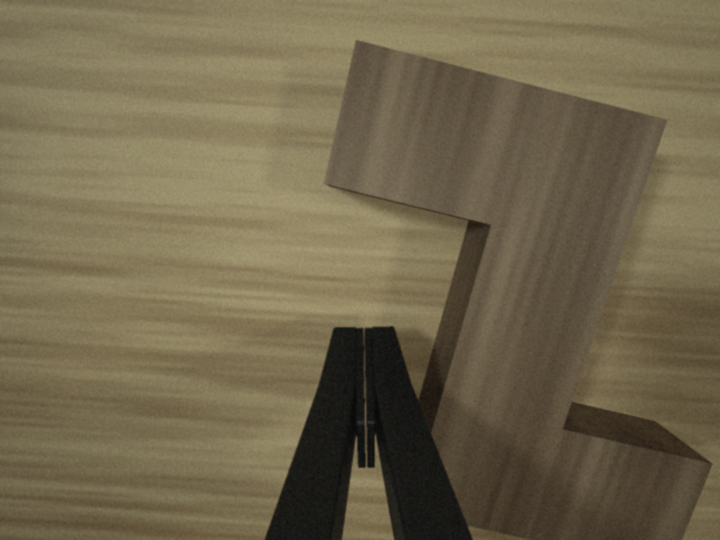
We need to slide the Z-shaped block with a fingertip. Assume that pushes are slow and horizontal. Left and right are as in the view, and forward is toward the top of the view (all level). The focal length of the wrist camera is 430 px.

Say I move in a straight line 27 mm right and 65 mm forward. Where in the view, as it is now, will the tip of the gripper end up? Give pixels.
(496, 45)

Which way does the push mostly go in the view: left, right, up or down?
up

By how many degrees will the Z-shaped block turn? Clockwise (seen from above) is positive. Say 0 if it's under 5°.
28

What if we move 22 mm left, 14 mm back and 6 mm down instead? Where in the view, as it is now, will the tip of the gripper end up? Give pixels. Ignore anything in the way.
(274, 395)

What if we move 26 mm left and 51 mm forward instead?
(239, 115)
